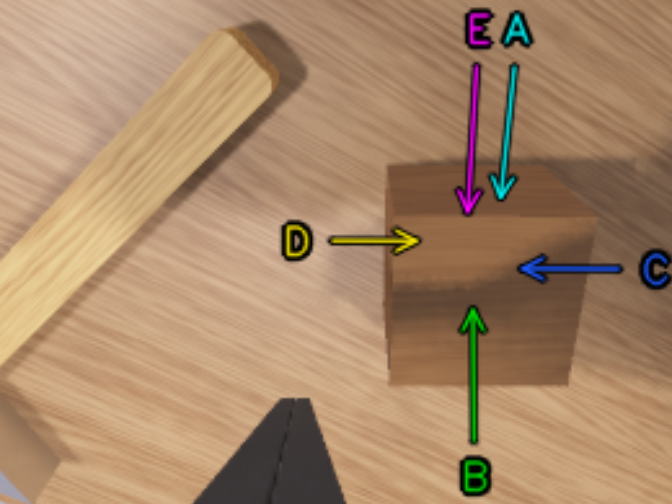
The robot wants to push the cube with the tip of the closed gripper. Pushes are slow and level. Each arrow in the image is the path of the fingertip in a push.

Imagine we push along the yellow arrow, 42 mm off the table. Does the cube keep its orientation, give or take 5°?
No.
